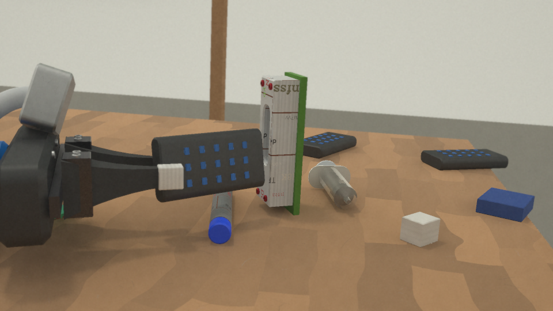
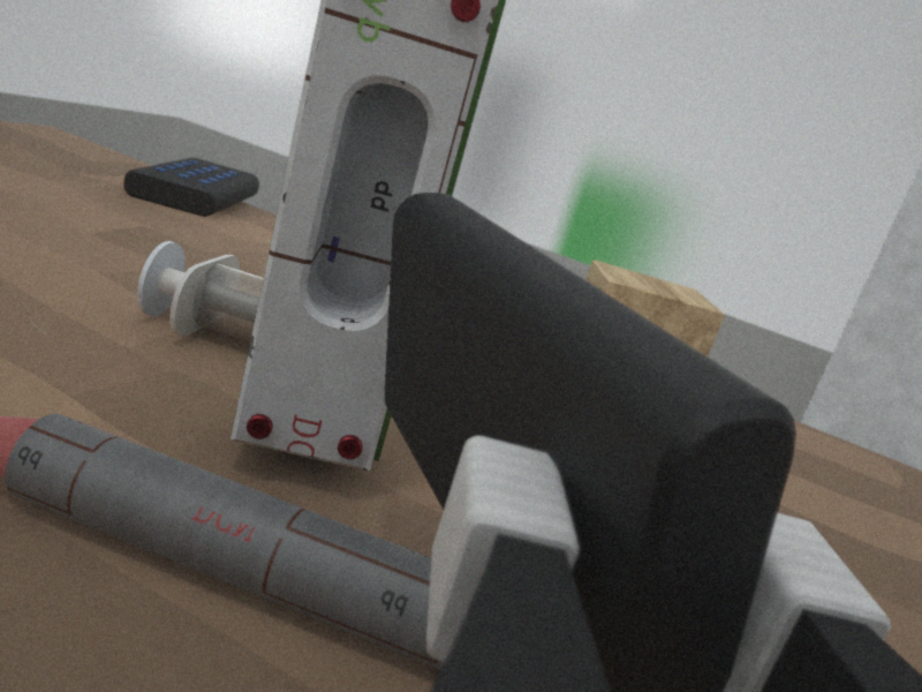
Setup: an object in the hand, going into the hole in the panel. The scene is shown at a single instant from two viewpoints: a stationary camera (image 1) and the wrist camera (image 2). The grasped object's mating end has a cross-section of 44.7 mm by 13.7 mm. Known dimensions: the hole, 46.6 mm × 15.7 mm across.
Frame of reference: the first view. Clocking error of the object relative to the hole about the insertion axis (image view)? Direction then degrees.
CCW 12 deg
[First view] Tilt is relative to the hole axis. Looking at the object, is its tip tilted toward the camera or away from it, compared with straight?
away
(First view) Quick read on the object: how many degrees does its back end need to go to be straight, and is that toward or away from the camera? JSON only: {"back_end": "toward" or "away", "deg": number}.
{"back_end": "away", "deg": 17}
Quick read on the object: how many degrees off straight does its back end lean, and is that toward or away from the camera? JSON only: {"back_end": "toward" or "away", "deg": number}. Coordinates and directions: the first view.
{"back_end": "toward", "deg": 17}
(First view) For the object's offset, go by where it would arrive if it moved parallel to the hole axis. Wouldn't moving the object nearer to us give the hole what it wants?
No
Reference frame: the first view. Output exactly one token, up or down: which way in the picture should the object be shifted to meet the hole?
up
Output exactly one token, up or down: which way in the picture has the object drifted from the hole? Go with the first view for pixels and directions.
down
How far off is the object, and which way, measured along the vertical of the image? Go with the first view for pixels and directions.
17.0 mm toward the bottom
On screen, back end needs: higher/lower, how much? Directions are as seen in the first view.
Higher, 4°
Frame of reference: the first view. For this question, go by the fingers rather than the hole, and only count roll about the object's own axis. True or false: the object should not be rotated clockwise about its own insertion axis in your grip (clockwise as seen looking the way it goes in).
False
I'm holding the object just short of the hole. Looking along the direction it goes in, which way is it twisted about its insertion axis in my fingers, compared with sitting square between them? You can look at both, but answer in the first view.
Counterclockwise
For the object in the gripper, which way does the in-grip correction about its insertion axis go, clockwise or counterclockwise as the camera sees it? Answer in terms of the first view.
clockwise
